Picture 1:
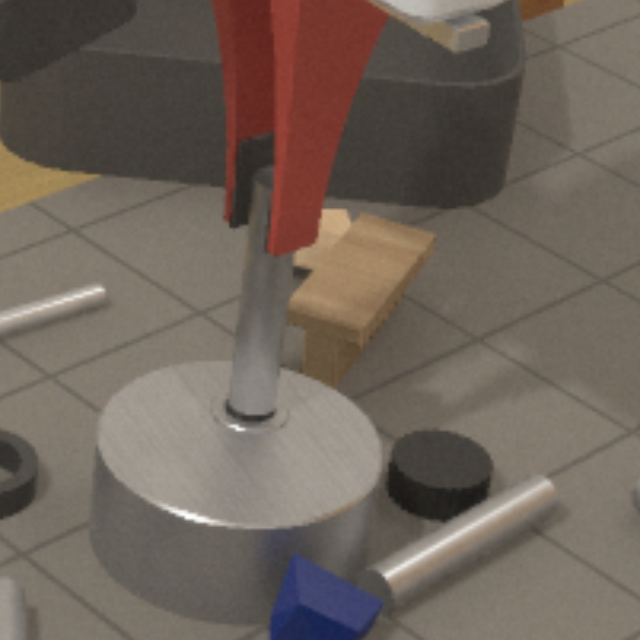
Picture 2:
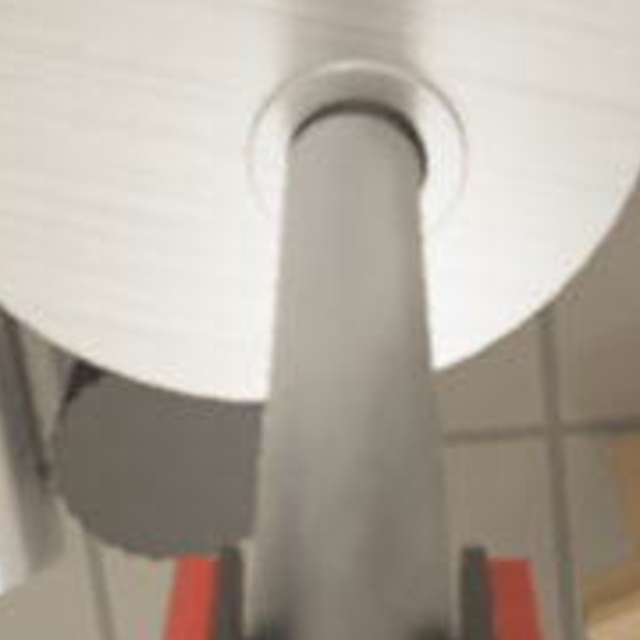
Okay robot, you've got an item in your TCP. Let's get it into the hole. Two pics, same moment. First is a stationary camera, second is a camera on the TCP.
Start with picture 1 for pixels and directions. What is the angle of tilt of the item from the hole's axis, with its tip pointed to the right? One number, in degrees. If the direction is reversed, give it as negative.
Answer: 0
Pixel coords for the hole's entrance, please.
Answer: (249, 407)
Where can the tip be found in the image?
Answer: (251, 402)
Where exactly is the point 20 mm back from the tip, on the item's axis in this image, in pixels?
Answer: (259, 337)
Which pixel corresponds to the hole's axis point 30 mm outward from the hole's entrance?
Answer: (261, 311)
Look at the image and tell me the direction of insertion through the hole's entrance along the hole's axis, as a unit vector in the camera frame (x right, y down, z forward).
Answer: [-0.08, 0.85, 0.52]
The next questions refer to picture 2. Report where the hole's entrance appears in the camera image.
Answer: (357, 164)
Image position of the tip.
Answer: (351, 176)
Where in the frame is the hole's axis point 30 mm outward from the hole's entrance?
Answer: (355, 382)
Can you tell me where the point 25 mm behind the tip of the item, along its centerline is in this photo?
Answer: (351, 358)
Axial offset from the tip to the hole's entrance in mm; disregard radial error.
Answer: 2.2 mm
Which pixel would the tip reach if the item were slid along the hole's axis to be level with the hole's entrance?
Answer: (352, 163)
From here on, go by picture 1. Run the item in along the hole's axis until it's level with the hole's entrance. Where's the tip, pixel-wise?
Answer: (250, 408)
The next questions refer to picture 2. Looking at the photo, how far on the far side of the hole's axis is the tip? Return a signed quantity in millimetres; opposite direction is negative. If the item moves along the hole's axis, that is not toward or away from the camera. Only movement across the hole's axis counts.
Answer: 0.0
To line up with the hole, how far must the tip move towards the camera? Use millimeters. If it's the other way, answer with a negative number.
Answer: 0.0
